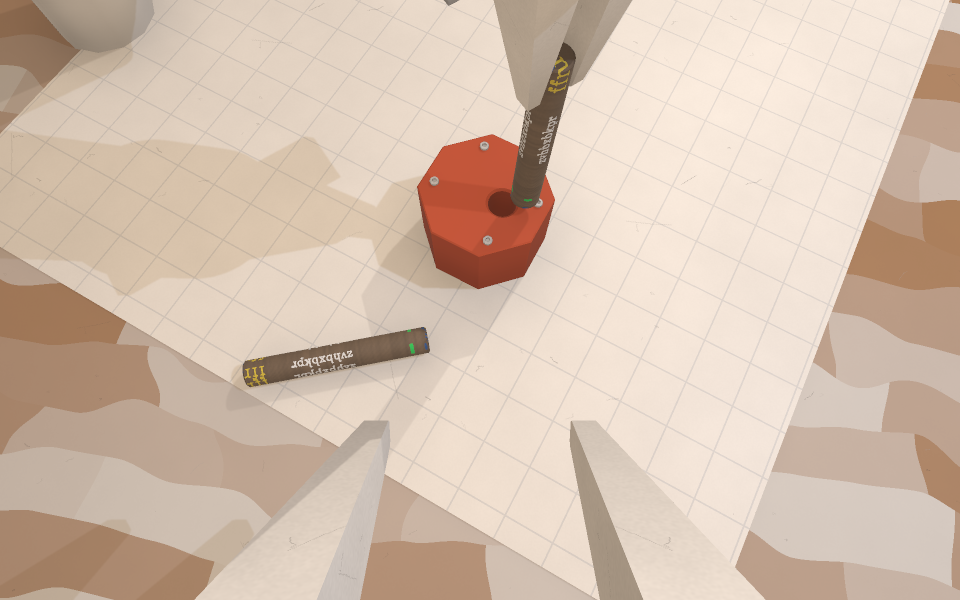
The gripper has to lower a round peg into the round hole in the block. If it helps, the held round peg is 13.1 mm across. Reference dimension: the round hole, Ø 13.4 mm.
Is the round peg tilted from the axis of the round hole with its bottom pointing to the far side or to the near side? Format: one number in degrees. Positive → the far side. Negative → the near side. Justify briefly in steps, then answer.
Bottom at [524, 196]
50 mm back along its center line: [539, 128]
If it were straight, that would be at [535, 131]
The difference has a component of 3.7 px to the far side
At about 2.26 px/mm, that's 3.7 / 2.26 = 1.6 mm
Its top leans asin(1.6 / 50) = 2° that way, so its bottom points to the near side
=> -2
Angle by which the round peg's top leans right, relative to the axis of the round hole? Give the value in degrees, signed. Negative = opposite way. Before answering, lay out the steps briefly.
Bottom at [524, 196]
50 mm back along its center line: [539, 128]
If it were straight, that would be at [535, 131]
The difference has a component of 3.7 px right
At about 2.66 px/mm, that's 3.7 / 2.66 = 1.4 mm
Its top leans asin(1.4 / 50) = 2° that way, so its bottom points left
=> 2
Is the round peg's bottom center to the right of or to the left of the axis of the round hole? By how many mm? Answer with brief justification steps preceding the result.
Bottom at [524, 196], round hole at [502, 202]
Gap along the axis ≈ 6.7 mm
Pushed straight in, it lands at [523, 203]
Its miss has a component of 21.3 px right
Scale that way ≈ 2.15 px/mm
Offset = 21.3 / 2.15 = 9.9 mm
=> 9.9 mm right
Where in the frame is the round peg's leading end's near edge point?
[523, 207]
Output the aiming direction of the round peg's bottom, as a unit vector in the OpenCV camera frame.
[-0.04, 0.35, 0.93]
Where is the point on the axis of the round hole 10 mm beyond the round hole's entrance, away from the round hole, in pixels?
[503, 192]
